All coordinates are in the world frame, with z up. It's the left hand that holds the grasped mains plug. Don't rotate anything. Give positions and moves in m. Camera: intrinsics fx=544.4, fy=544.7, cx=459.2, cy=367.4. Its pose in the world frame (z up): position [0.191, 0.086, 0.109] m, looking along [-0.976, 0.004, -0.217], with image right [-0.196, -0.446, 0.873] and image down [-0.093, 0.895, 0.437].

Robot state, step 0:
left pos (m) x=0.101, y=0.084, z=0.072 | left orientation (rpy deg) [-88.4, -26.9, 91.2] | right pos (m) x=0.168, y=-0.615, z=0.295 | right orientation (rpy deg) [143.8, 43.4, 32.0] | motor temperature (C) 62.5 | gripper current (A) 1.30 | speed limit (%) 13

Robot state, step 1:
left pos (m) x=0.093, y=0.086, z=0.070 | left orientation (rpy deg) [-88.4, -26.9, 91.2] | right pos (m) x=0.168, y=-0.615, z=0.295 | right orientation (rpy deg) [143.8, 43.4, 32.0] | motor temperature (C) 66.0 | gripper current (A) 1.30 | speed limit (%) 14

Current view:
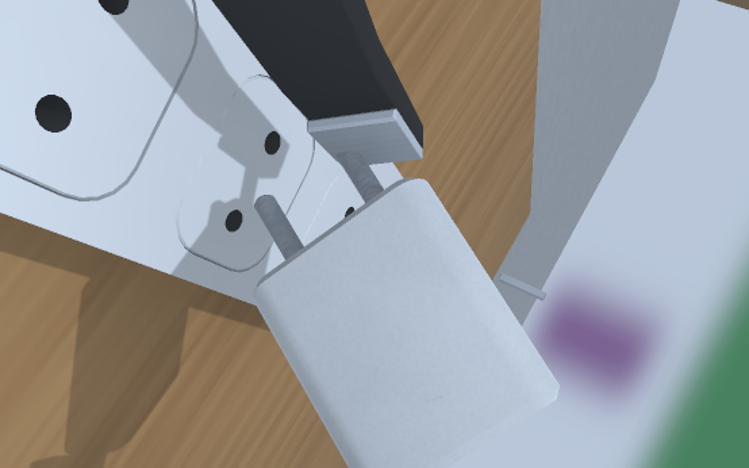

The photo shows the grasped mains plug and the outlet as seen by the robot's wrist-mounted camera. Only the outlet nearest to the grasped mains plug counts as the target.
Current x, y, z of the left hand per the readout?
x=0.093, y=0.086, z=0.070
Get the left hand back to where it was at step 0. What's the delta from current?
x=0.008, y=-0.002, z=0.002
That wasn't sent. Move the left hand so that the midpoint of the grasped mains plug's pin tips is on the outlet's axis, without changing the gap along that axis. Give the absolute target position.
x=0.083, y=0.090, z=0.070
